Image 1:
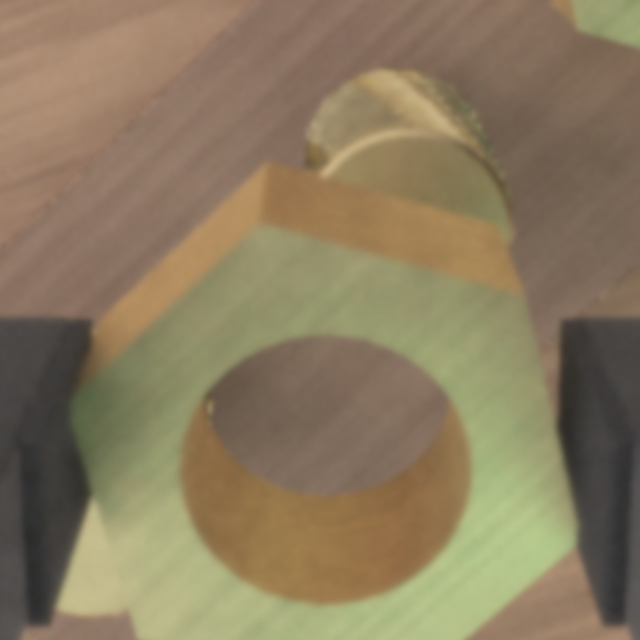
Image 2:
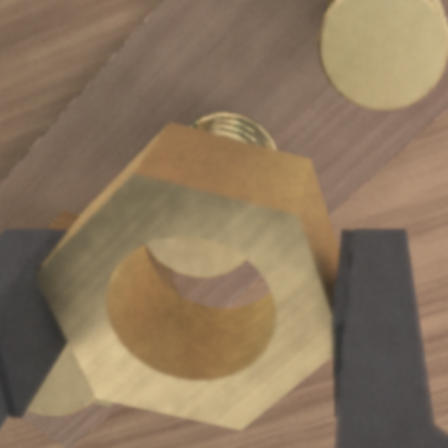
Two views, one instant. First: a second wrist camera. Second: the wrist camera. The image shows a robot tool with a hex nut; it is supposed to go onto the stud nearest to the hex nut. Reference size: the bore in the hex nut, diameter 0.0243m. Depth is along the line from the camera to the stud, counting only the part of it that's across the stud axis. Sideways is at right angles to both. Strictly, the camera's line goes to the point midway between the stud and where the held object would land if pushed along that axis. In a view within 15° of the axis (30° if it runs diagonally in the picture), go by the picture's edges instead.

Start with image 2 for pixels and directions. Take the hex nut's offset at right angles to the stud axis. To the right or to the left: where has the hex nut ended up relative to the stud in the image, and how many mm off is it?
To the right, 4.6 mm
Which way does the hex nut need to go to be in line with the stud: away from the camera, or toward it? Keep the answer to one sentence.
It needs to go away from the camera.
